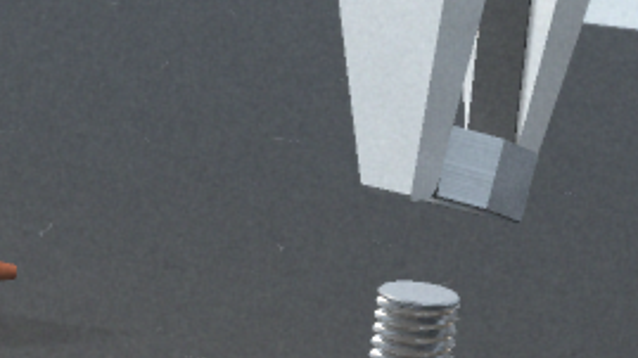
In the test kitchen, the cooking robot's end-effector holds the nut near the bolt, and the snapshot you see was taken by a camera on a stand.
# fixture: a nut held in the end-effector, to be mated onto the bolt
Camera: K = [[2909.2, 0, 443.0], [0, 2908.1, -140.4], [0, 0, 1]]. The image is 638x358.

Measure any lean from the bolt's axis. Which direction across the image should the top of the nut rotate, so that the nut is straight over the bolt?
Left
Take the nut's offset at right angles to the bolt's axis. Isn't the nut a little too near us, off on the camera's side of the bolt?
No
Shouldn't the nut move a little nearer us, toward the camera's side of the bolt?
Yes
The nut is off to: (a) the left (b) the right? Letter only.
b
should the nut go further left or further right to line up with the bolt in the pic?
further left
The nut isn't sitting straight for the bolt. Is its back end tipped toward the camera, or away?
Away
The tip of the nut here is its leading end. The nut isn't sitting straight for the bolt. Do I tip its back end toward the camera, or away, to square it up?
Toward
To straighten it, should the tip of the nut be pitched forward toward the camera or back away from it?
The tip should be pitched back away from the camera.
